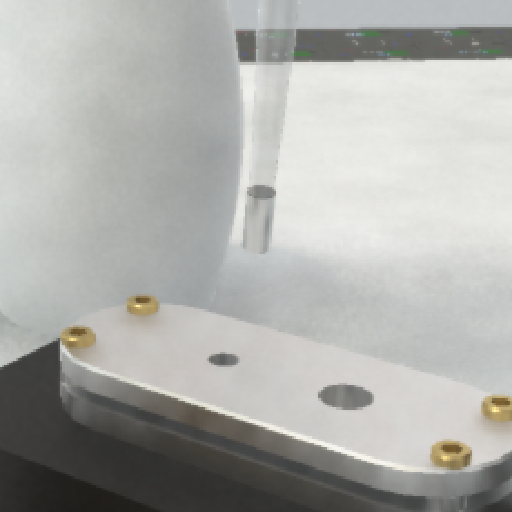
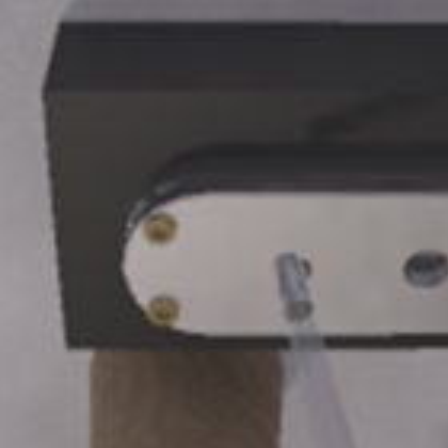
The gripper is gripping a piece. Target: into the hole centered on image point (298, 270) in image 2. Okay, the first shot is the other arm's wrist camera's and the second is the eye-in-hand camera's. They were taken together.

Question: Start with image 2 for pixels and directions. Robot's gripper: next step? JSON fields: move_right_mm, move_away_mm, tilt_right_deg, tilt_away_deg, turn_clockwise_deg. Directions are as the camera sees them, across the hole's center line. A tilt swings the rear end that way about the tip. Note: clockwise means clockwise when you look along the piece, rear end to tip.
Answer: {"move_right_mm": 1.5, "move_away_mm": 11.2, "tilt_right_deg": -8, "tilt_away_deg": -8, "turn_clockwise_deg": 0}
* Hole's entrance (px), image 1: [224, 359]
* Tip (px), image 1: [256, 246]
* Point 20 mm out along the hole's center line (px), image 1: [227, 219]
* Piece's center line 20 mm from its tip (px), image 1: [268, 115]
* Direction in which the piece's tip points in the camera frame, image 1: [-0.07, 0.83, 0.56]
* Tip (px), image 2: [286, 262]
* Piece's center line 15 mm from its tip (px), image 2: [308, 347]
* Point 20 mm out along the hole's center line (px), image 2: [304, 362]
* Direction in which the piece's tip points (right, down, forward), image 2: [-0.21, -0.64, 0.74]
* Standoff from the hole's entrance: 12.6 mm
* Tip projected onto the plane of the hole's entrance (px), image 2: [283, 207]
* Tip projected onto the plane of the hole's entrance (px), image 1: [253, 329]
